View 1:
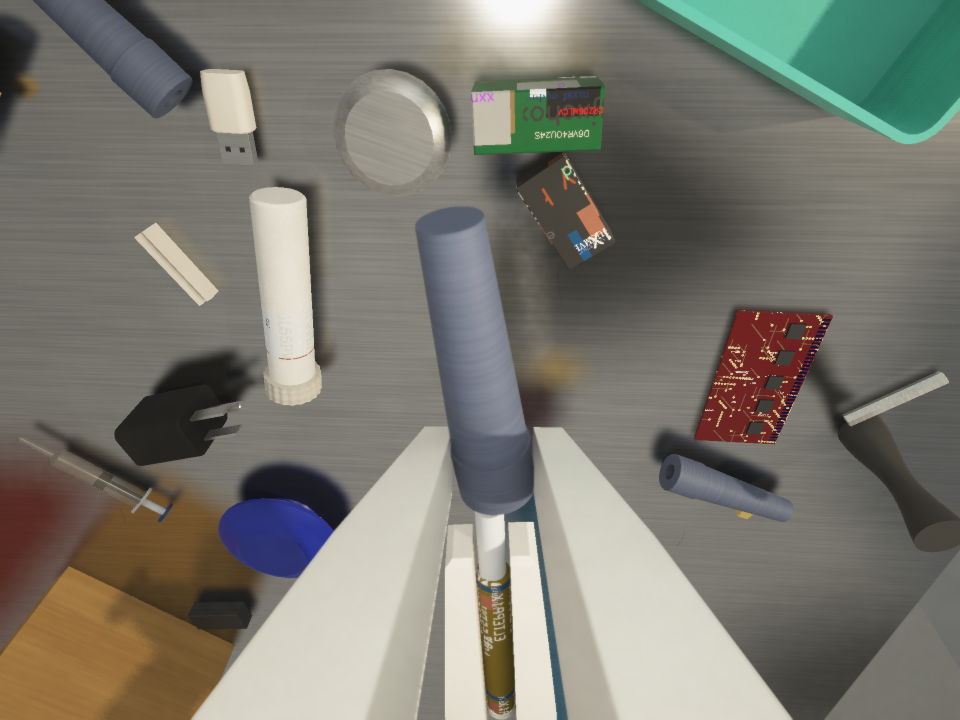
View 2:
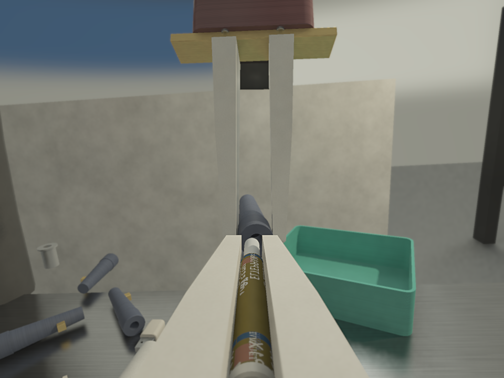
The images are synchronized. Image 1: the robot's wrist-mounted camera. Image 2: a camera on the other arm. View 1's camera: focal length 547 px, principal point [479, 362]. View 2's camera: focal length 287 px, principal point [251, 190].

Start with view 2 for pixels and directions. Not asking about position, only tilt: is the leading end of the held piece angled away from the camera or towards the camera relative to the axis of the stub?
away
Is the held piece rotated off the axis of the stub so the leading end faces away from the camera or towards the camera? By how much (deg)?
away, 7°
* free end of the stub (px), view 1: [488, 507]
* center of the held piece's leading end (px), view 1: [497, 484]
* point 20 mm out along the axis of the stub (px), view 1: [485, 446]
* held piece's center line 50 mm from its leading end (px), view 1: [466, 317]
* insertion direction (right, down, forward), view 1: [0.05, 0.87, 0.49]
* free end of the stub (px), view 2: [251, 245]
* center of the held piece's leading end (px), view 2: [256, 240]
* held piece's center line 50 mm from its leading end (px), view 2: [249, 210]
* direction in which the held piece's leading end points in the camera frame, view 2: [0.09, 0.26, -0.96]
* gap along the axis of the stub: 7.6 mm
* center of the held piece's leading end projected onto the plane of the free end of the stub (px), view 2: [256, 245]
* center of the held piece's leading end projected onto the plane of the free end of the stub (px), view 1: [498, 506]
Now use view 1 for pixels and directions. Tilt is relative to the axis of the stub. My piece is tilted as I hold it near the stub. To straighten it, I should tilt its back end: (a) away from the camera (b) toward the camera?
a
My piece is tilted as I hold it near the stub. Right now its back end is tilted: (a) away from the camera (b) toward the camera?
b
